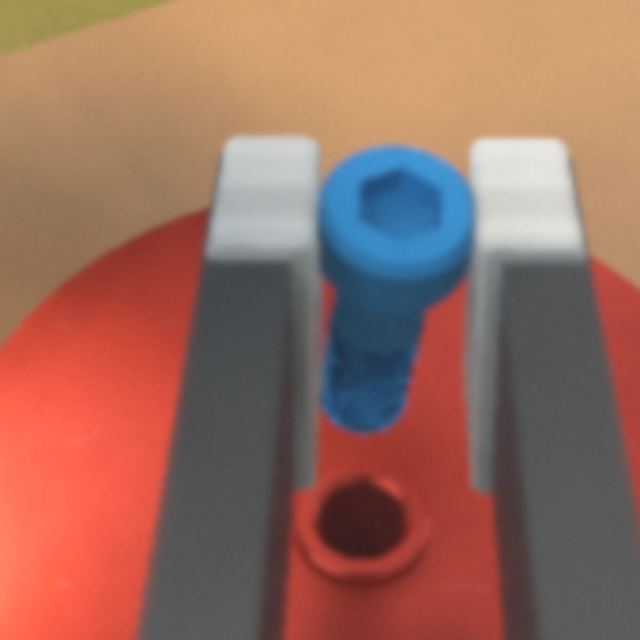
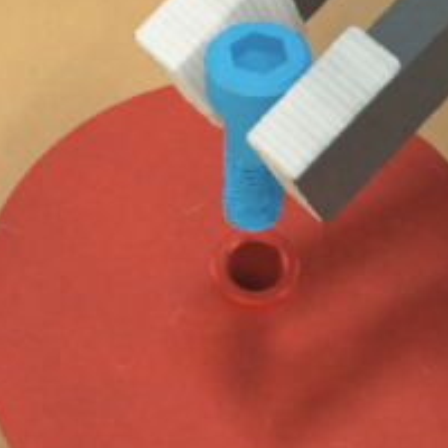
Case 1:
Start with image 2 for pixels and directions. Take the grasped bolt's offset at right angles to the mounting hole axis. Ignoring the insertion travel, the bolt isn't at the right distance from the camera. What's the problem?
It's too close to the camera.

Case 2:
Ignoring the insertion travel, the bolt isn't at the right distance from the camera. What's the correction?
Move it farther from the camera.

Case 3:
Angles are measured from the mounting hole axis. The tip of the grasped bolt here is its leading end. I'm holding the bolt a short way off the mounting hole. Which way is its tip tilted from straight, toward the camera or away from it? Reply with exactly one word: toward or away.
toward

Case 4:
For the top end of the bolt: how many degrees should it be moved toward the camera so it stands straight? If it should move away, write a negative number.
+6°

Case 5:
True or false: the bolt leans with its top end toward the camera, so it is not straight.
False
